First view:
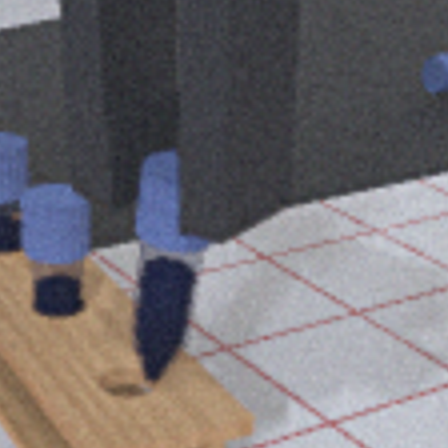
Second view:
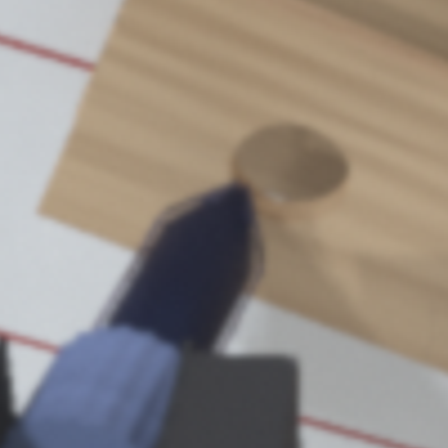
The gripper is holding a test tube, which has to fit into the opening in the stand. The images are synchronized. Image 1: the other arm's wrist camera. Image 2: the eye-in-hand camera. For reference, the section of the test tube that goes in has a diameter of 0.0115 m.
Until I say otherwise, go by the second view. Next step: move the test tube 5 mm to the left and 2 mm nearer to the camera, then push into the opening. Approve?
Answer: Not yet. That move goes the wrong way. Tilt the test tube's rear end 9° to the right, pivoting on its tip. Shift the test tube 5 mm to the right and 2 mm nearer to the camera. Then push it straight in.
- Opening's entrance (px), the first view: (128, 381)
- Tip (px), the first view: (152, 380)
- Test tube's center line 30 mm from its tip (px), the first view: (173, 243)
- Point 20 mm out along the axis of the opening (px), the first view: (128, 287)
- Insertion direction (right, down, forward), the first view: [-0.02, 0.82, 0.58]
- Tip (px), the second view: (239, 192)
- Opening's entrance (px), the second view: (290, 174)
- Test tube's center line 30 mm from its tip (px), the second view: (138, 378)
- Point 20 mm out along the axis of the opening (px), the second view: (265, 295)
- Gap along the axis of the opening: 2 mm
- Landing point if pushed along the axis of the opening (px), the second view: (241, 183)
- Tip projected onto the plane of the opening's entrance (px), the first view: (152, 387)

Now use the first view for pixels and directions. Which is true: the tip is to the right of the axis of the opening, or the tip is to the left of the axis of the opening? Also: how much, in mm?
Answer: Right, 5 mm

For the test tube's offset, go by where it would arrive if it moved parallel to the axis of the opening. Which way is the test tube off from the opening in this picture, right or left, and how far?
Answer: Right, 5 mm

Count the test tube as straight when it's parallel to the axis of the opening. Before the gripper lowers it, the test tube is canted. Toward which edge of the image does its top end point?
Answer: Right

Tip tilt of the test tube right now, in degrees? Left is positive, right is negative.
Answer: +6°
